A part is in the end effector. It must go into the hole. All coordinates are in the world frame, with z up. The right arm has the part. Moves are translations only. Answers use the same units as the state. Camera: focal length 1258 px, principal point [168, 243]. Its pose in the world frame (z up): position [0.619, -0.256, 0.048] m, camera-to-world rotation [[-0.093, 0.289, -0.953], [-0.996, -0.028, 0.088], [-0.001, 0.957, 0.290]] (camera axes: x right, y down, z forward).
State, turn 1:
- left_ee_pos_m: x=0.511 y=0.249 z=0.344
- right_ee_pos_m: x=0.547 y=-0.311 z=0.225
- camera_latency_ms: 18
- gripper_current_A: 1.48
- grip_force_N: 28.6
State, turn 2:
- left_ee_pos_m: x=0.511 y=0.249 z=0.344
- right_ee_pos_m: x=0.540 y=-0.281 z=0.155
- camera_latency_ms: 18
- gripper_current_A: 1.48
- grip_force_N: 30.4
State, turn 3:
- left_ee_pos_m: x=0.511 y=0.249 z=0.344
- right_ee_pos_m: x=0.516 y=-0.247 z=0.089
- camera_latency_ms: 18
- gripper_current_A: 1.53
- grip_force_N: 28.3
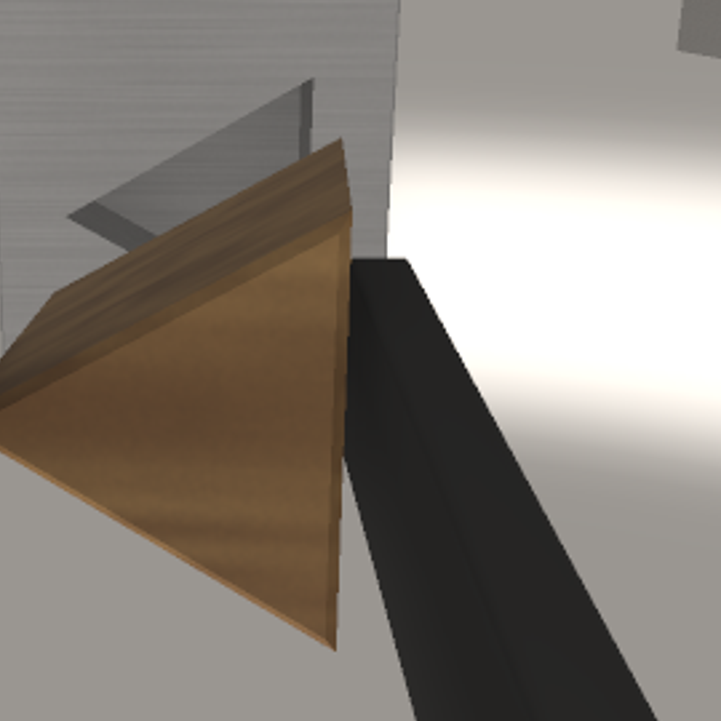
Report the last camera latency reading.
18 ms

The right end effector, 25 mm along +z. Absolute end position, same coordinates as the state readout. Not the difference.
x=0.516 y=-0.247 z=0.114
